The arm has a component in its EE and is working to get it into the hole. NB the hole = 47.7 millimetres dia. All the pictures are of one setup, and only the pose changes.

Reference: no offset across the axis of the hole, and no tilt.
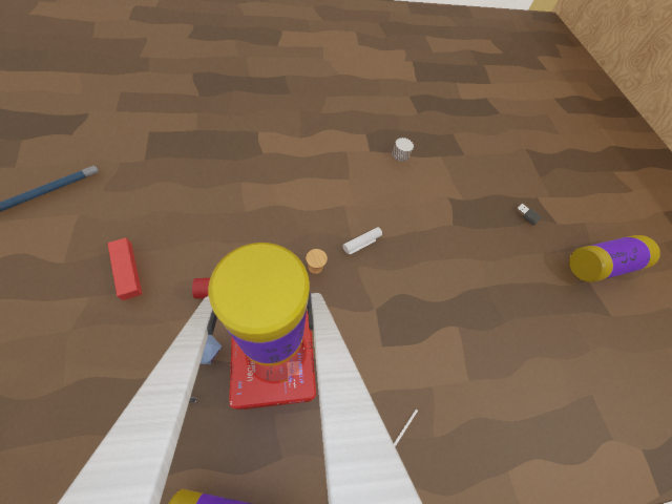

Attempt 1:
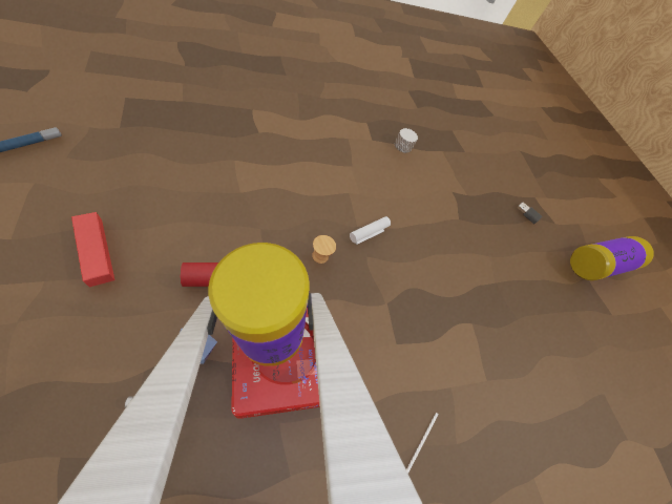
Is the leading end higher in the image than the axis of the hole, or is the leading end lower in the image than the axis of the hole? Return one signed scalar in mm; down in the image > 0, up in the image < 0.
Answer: -4.5

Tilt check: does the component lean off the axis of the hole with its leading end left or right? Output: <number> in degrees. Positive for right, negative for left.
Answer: 6.5

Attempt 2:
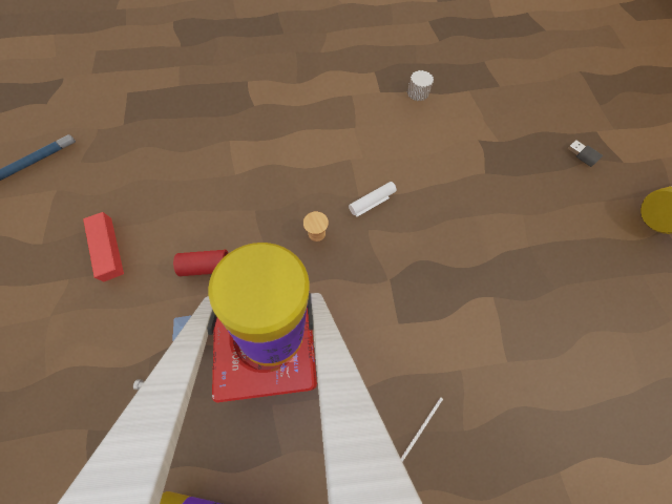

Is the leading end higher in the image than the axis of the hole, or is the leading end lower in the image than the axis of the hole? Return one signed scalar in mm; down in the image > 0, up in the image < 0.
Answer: 1.3

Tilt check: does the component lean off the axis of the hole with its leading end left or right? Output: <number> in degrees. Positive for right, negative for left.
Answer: -6.5

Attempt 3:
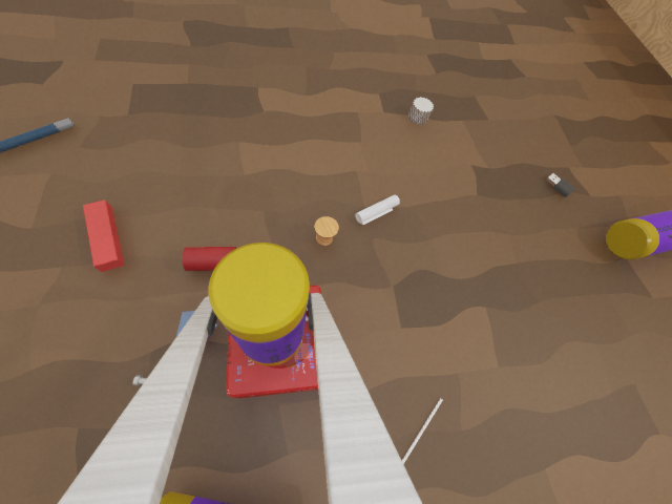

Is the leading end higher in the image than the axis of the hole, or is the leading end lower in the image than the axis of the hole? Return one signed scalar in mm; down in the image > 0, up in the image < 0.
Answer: 4.7

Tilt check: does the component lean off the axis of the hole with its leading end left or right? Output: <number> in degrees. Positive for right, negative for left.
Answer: 0.8

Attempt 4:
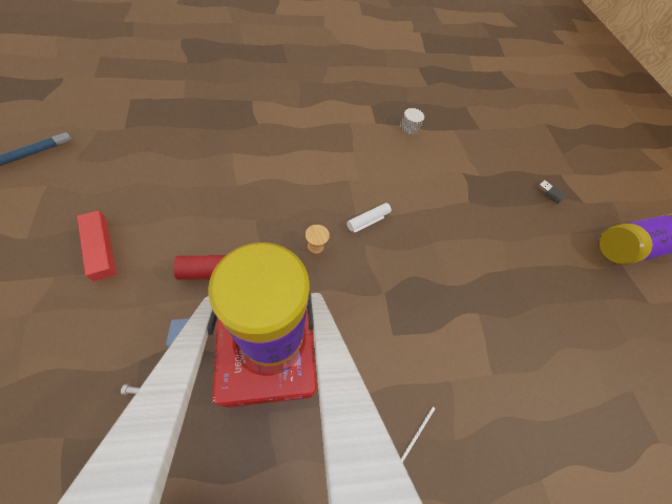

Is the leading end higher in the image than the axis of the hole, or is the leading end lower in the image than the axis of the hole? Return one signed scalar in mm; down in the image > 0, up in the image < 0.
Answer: 0.4

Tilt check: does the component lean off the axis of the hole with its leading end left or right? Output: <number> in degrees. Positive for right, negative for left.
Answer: 0.1
